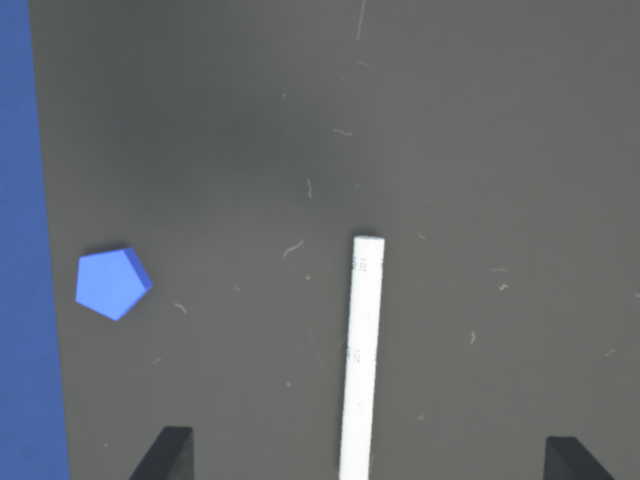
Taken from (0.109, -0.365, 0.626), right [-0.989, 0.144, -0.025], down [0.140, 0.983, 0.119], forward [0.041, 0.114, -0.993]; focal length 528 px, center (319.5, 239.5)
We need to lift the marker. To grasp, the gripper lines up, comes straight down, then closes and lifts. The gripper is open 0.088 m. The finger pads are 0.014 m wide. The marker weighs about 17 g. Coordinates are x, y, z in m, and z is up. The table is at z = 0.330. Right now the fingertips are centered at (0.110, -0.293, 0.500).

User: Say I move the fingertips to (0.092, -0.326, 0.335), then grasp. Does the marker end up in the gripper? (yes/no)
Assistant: yes

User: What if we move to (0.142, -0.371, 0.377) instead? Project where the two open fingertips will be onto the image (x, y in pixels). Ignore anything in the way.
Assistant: (168, 172) and (355, 175)

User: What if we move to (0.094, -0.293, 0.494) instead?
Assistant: (262, 436) and (597, 445)
